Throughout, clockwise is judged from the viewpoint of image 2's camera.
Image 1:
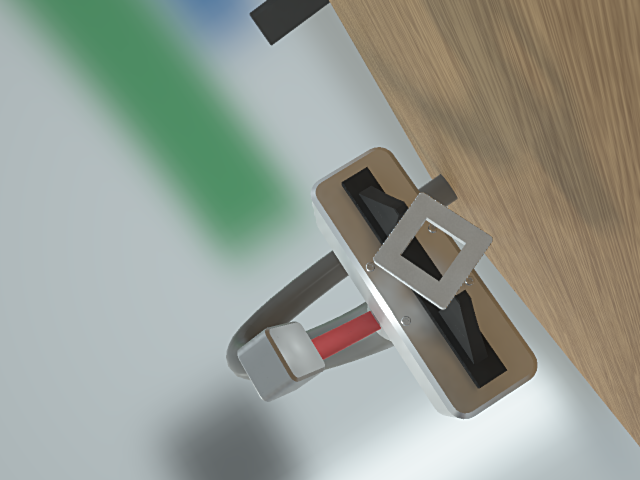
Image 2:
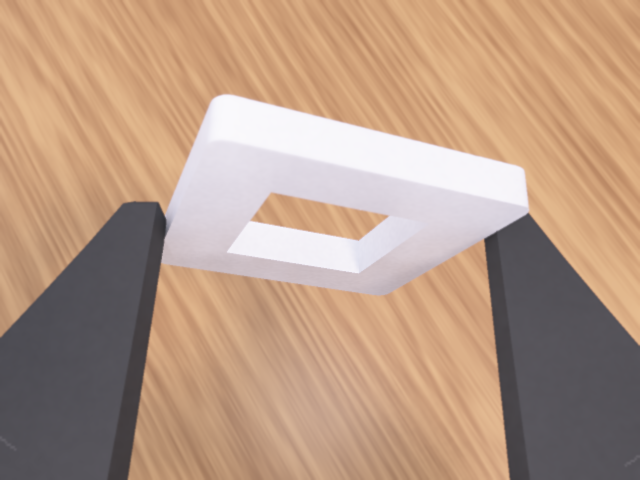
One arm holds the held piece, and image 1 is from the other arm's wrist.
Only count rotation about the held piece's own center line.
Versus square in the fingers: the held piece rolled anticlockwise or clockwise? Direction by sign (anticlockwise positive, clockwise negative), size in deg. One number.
-21.8
